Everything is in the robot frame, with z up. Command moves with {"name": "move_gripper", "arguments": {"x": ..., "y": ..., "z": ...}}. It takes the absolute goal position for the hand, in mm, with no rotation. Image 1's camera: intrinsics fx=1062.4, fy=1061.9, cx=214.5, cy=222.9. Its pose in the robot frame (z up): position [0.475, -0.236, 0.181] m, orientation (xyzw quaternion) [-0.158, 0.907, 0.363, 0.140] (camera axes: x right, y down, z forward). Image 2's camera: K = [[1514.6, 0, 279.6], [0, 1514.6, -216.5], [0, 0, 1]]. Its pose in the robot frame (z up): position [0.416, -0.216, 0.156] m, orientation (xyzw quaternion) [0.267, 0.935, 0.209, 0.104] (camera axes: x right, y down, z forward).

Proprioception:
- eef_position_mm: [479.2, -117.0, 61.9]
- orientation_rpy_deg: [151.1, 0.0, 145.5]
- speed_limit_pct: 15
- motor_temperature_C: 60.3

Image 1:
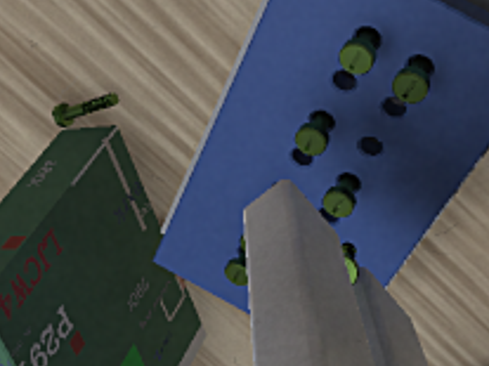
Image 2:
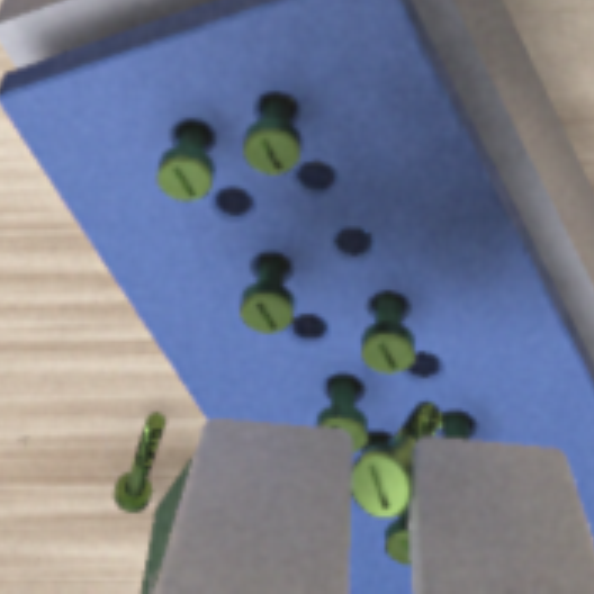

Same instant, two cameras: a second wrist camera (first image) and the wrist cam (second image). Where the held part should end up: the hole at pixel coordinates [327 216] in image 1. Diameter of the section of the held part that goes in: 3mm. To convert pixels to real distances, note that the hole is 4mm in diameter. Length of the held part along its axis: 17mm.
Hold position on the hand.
{"name": "move_gripper", "arguments": {"x": 479.2, "y": -117.0, "z": 61.9}}
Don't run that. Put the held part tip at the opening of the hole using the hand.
{"name": "move_gripper", "arguments": {"x": 485.3, "y": -107.5, "z": 45.7}}
